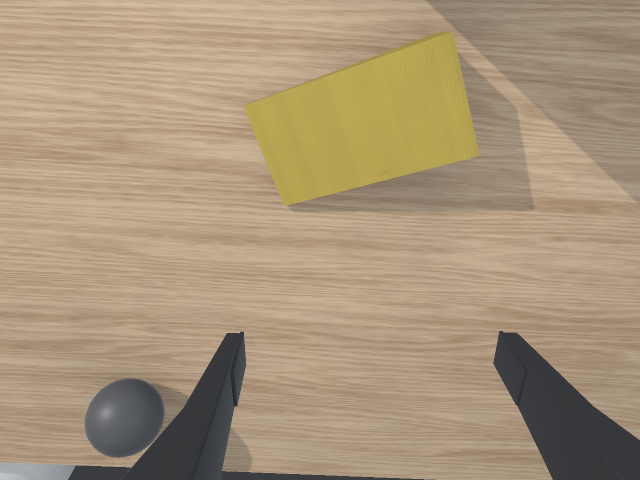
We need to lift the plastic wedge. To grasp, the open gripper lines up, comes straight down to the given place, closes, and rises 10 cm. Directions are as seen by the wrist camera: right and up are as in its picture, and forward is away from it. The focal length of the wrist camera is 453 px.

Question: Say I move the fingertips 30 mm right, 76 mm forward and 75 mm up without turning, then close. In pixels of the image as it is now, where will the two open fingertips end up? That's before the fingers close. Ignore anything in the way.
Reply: [348, 122] and [496, 122]

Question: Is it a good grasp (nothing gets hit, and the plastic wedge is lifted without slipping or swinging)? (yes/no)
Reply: no

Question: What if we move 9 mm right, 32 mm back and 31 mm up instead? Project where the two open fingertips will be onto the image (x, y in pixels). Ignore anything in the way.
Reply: [268, 210] and [623, 210]
